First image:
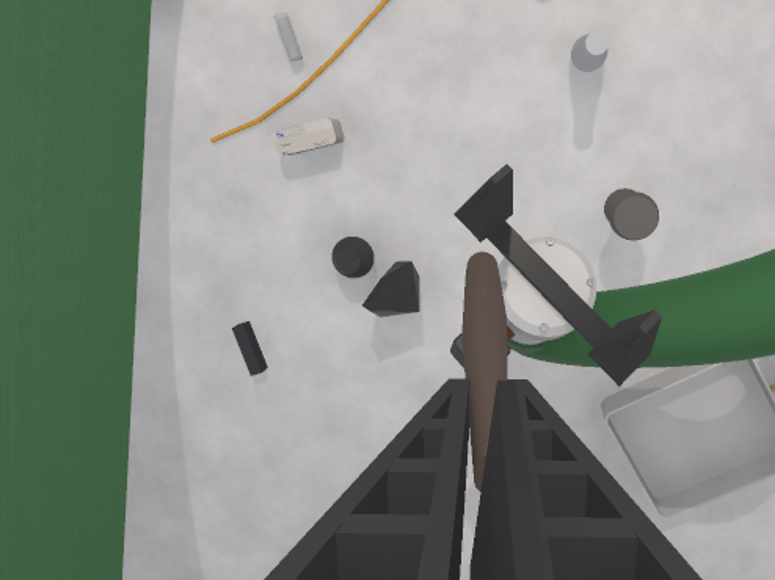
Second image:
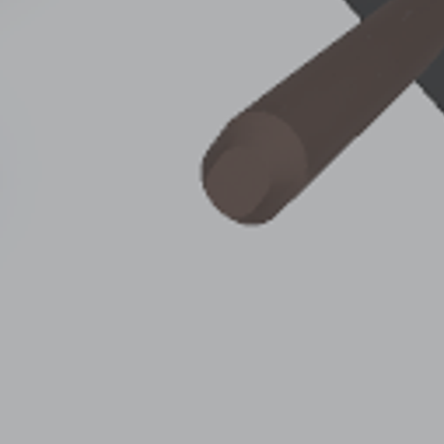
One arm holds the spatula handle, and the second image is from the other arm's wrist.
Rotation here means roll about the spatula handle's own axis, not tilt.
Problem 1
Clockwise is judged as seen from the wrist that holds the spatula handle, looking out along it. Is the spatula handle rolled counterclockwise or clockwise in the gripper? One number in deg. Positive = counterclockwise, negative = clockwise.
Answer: -6.9
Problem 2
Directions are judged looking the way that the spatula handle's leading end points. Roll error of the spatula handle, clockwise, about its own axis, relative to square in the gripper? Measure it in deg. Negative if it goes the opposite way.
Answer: 6.9
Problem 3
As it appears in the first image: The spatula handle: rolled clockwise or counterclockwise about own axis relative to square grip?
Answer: Clockwise
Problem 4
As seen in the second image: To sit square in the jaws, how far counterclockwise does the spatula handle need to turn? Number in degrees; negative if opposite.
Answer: -6.9
